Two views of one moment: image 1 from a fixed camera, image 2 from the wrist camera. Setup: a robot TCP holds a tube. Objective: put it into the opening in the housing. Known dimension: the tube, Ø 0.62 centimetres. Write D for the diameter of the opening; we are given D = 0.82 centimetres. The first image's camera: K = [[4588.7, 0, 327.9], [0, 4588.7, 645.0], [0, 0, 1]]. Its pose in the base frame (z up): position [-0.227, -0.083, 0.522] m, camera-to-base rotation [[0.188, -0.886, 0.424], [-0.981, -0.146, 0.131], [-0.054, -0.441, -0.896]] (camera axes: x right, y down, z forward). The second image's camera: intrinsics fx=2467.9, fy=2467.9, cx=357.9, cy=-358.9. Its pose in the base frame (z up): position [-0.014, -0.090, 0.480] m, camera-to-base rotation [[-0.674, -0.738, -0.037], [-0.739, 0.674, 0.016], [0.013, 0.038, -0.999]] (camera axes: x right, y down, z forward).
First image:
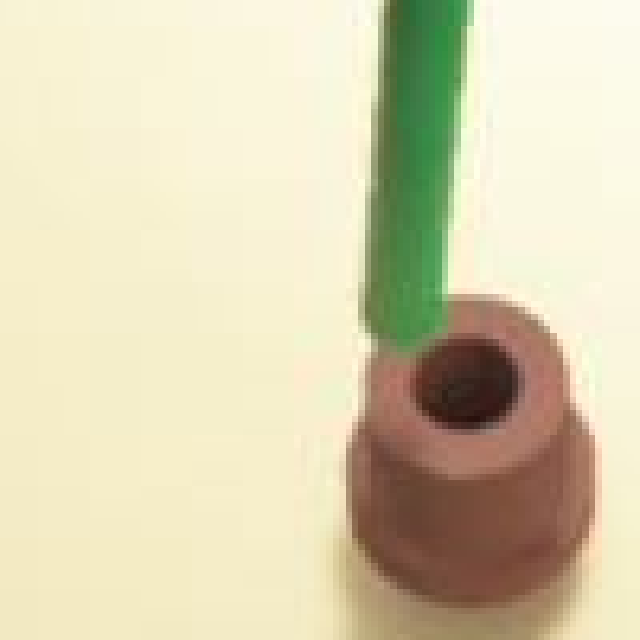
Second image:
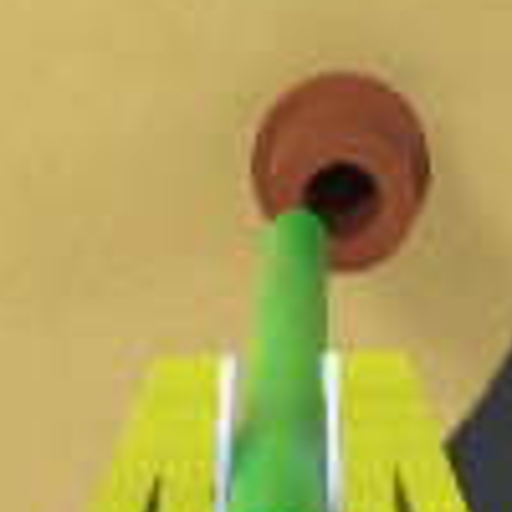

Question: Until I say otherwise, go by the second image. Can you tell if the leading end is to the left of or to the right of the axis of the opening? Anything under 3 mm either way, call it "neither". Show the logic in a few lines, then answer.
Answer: Leading end at (297, 240), opening at (341, 201)
Gap along the axis ≈ 6.5 mm
Pushed straight in, it lands at (298, 223)
Its miss has a component of 43.3 px to the left
Scale that way ≈ 9.68 px/mm
Offset = 43.3 / 9.68 = 4.5 mm
Answer: Left

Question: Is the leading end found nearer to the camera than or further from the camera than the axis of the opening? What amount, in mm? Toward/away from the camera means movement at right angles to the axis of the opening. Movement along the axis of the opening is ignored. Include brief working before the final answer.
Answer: The second image: leading end at (297, 240), opening at (341, 201)
The first image: leading end at (400, 314), opening at (465, 383)
Let g be the gap along the axis, d the offset away from the second image's camera, and s the offset to the right in the second image
s ≈ -4.5 mm
In the second image it looks 3.8 mm out along the axis: 0.26 g + 0.97 d + 0.03 s = 3.8
In the first image it looks 5.3 mm out along the axis: 0.49 g - 0.49 d - 0.72 s = 5.3
Solving: g = 6.5 mm, d = 2.3 mm
Answer: 2.3 mm further

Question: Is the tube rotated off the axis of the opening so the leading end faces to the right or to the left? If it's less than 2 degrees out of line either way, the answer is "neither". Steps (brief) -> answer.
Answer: Leading end at (297, 240)
50 mm back along its center line: (289, 346)
If it were straight, that would be at (290, 415)
The difference has a component of 1.1 px to the left
At about 12.43 px/mm, that's 1.1 / 12.43 = 0.1 mm
Its tail end leans asin(0.1 / 50) = 0° that way
Answer: neither

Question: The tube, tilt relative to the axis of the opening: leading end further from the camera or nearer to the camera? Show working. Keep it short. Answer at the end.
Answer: Leading end at (297, 240)
50 mm back along its center line: (289, 346)
If it were straight, that would be at (290, 415)
The difference has a component of 67.1 px nearer to the camera
At about 12.27 px/mm, that's 67.1 / 12.27 = 5.5 mm
Its tail end leans asin(5.5 / 50) = 6° that way, so its leading end points further from the camera
Answer: Further

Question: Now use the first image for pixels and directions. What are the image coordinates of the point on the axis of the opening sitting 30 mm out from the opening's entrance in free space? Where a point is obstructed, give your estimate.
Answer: (453, 165)

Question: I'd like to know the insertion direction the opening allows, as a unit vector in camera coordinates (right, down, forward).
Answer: [0.05, 0.44, 0.90]

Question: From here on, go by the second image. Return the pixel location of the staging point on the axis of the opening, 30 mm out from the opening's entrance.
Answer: (343, 288)

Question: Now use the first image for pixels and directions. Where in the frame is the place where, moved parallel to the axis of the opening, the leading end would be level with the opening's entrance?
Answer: (404, 358)

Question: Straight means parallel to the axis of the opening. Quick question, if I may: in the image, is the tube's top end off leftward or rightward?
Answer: It is off 5° rightward.

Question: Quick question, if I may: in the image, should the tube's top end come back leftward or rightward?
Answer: It should come back 5° leftward.

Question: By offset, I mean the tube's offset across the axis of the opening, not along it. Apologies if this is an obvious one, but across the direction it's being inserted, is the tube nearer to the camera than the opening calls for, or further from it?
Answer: further

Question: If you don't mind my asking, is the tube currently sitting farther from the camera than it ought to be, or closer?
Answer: farther
